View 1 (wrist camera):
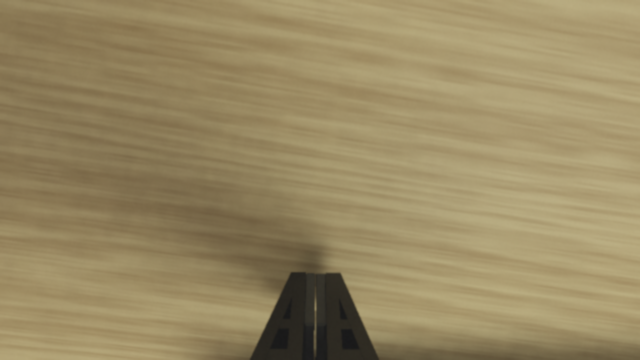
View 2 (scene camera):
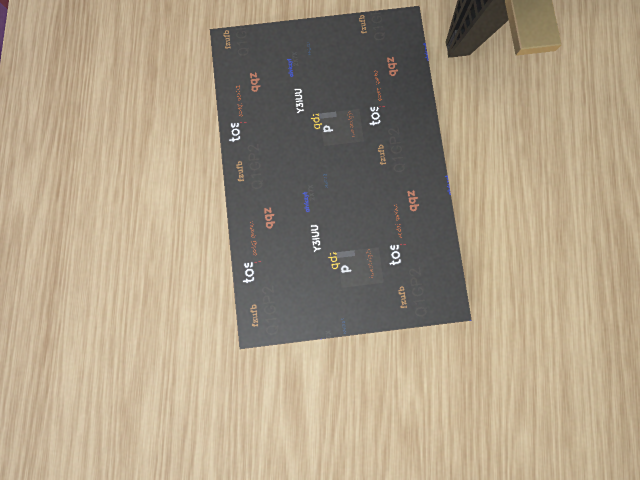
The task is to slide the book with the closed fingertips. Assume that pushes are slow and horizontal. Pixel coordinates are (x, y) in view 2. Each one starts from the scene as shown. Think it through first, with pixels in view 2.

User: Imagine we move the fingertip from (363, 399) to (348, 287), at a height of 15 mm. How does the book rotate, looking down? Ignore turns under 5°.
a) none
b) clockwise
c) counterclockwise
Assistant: Center of mass: (333, 173)
The line of the push goes through the center of mass.
That leaves almost no lever to turn it.
Answer: a

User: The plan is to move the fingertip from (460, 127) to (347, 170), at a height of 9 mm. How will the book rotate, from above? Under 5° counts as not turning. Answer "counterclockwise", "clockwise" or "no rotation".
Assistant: Center of mass: (333, 173)
Looking along the push, its line passes 1 mm left of the center of mass.
That leaves almost no lever to turn it.
Answer: no rotation

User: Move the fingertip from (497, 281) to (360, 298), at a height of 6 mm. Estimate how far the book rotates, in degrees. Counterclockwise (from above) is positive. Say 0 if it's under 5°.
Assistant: Center of mass: (333, 173)
Looking along the push, its line passes 86 mm left of the center of mass.
Pushing on the left turns it clockwise.
Answer: -25
